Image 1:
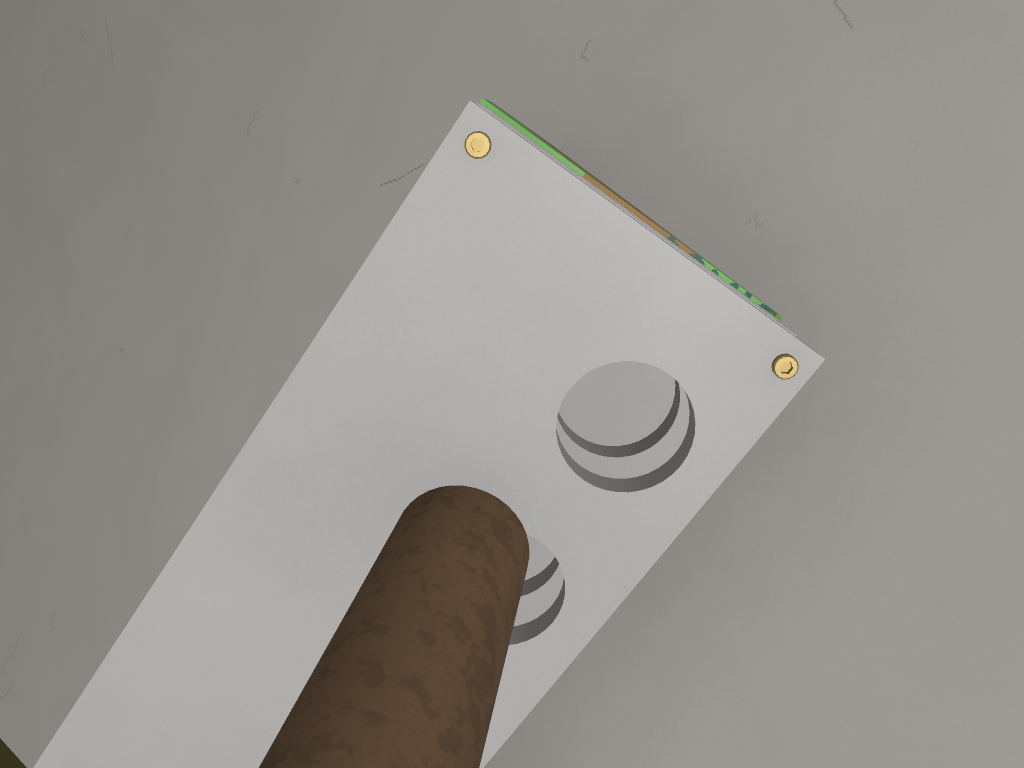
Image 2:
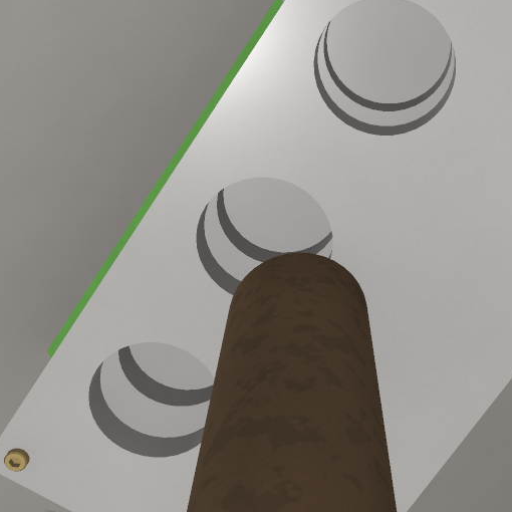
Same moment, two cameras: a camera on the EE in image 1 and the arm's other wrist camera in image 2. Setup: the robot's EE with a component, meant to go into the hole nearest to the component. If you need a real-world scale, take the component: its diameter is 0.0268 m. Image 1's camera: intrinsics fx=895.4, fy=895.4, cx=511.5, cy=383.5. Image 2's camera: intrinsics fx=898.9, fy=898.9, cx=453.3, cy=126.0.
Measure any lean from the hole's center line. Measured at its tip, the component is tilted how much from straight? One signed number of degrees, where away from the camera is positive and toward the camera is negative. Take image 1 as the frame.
-2.8°

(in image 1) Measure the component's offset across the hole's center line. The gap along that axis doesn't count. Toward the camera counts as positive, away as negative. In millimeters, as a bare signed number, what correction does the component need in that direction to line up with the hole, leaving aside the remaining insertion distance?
-12

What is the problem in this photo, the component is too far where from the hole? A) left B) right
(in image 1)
A

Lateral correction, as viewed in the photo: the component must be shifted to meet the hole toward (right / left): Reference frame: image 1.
Right

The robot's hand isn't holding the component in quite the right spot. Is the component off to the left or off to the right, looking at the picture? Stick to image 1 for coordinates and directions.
It's off to the left.

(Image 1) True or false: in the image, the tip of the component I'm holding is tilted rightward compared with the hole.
True
